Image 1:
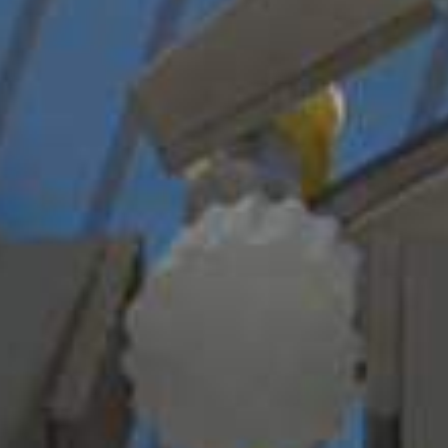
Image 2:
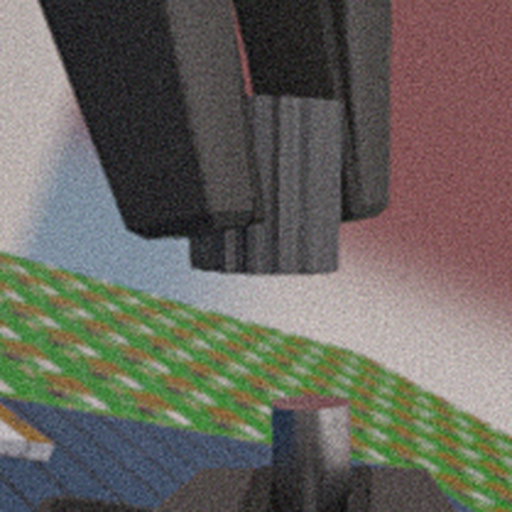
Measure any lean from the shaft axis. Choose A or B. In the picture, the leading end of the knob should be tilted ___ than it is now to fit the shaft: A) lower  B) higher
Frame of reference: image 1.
B

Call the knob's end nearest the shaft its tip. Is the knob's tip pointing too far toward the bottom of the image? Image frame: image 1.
Yes

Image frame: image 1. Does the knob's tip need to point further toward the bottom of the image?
No

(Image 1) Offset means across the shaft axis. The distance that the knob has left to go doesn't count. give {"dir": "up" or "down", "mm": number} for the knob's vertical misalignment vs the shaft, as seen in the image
{"dir": "down", "mm": 3.6}

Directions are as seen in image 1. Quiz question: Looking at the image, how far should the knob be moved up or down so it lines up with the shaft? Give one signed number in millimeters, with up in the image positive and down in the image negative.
+3.6 mm

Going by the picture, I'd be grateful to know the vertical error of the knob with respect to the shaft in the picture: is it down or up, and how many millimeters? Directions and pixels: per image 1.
Down, 3.6 mm

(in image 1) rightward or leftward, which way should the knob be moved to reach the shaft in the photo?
leftward
